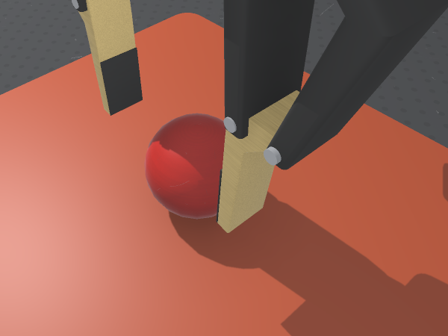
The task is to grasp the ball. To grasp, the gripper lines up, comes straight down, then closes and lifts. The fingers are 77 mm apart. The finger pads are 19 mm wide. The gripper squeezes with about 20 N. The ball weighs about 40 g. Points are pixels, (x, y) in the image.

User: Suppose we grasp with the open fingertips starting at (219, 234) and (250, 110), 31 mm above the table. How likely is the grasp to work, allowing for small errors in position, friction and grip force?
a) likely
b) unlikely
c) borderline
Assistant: c
